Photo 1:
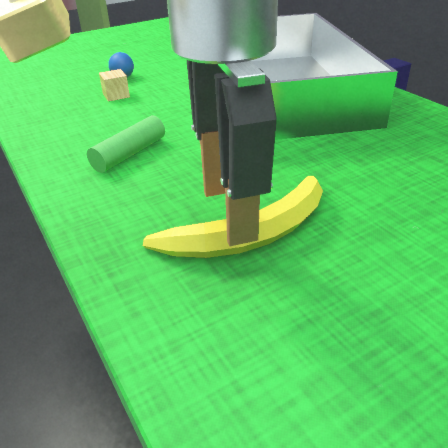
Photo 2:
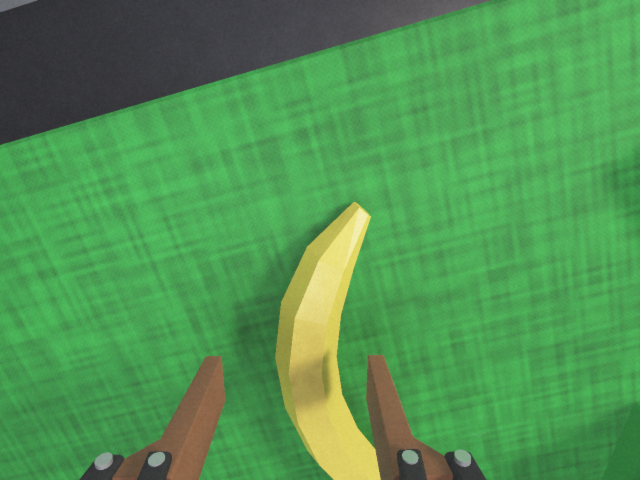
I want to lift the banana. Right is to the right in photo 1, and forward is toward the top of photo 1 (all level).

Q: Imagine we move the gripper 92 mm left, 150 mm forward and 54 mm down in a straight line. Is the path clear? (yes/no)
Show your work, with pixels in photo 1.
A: Path of the gripper's tip: (229, 215) to (148, 178)
Height above the table: 39 mm to -15 mm
After 43 mm, a finger hits the banana at (229, 225).
Answer: no
